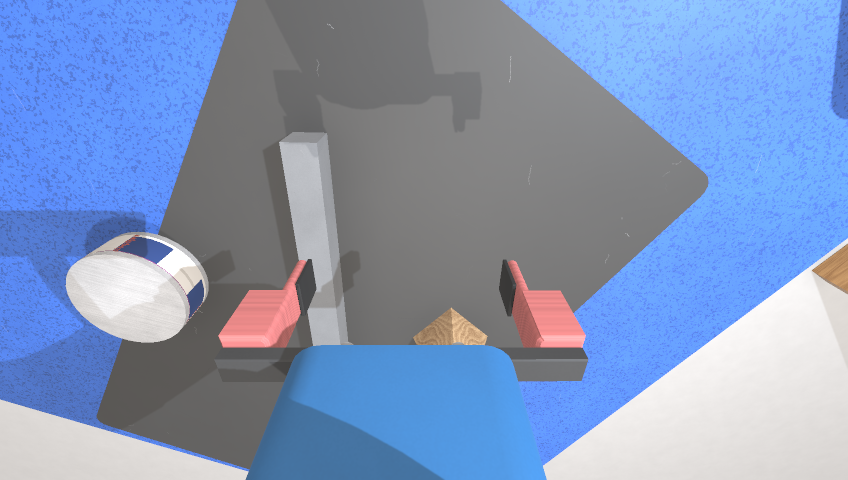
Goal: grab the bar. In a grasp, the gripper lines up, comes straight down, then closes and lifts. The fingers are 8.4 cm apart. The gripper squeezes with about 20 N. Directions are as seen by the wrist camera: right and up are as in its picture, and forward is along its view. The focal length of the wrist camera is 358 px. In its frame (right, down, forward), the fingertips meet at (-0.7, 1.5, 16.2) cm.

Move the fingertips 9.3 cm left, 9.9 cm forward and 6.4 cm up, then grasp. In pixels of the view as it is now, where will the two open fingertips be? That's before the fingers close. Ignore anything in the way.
(227, 172) and (343, 173)

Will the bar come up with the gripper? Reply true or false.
true
